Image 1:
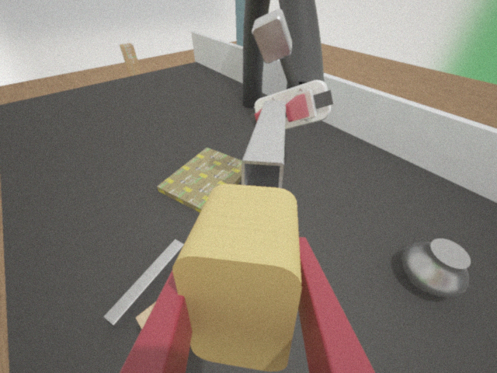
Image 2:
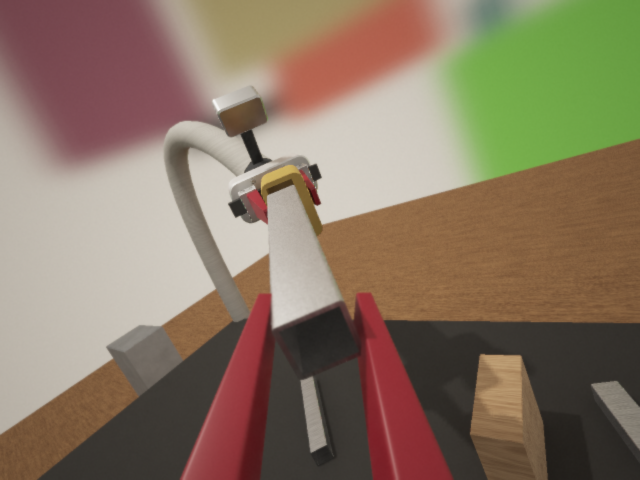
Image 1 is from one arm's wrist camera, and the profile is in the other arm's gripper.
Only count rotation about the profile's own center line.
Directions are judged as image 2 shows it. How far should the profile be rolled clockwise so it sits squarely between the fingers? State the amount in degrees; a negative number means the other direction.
20.7

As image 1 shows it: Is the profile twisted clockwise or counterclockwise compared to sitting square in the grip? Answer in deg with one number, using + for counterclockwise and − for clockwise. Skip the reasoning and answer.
-20.7
